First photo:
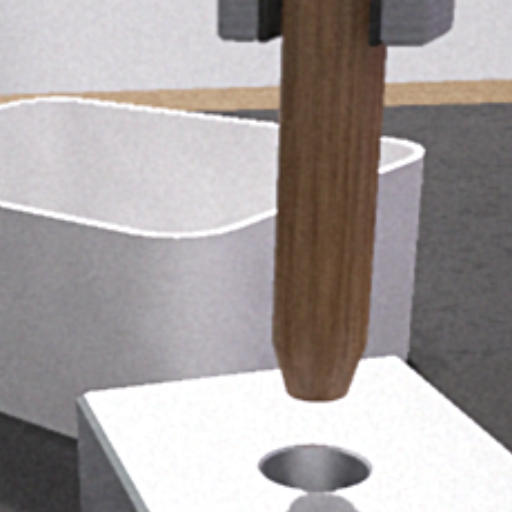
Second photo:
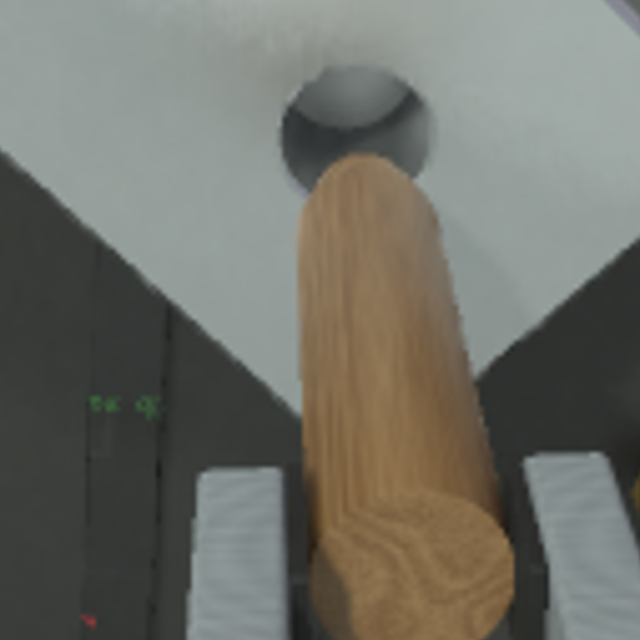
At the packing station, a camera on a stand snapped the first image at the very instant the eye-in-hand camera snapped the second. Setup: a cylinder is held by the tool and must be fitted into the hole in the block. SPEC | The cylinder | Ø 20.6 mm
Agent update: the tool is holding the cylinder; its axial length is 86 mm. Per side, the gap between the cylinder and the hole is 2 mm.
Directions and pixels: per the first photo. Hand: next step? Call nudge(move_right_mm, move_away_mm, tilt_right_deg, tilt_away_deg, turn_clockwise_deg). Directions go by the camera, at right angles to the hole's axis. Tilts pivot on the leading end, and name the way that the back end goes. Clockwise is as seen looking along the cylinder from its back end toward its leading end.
nudge(0.3, 0.8, 0, 0, 0)
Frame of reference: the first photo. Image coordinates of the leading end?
(316, 391)
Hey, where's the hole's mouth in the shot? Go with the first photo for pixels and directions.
(314, 466)
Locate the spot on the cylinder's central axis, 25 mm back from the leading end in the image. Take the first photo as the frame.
(322, 283)
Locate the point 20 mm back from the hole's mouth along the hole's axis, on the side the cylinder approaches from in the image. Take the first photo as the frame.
(318, 385)
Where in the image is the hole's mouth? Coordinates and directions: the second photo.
(356, 140)
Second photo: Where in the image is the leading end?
(362, 197)
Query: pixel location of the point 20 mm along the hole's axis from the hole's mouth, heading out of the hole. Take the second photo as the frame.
(363, 194)
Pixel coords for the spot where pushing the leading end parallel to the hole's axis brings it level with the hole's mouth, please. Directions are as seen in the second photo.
(356, 145)
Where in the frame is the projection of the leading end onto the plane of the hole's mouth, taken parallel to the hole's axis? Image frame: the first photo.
(313, 468)
